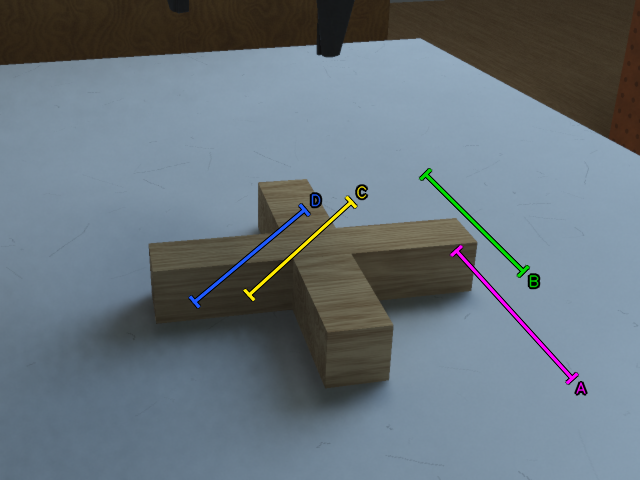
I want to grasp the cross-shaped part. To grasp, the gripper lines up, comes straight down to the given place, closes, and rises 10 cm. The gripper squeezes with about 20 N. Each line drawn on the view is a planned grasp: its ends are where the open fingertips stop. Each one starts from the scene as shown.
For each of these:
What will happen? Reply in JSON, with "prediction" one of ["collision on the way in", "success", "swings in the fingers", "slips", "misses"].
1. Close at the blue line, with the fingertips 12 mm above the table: {"prediction": "collision on the way in"}
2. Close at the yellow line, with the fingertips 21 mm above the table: {"prediction": "success"}
